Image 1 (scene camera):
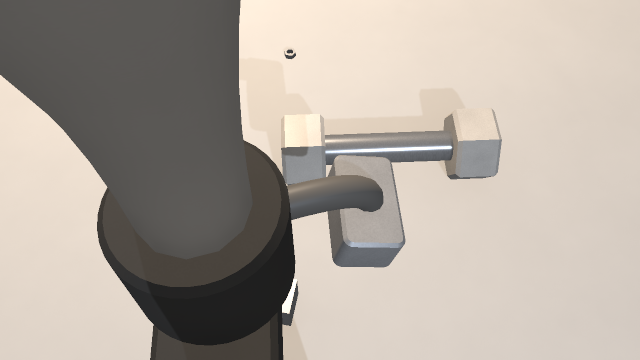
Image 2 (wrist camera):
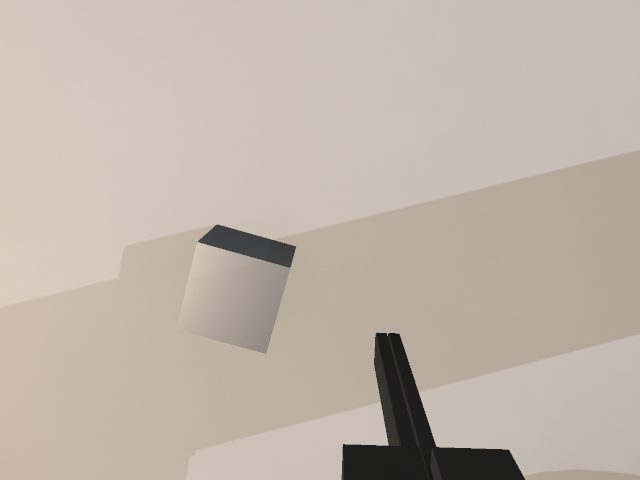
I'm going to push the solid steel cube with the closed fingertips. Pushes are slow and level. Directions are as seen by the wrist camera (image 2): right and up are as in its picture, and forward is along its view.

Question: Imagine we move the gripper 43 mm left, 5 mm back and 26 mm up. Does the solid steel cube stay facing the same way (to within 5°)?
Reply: No.
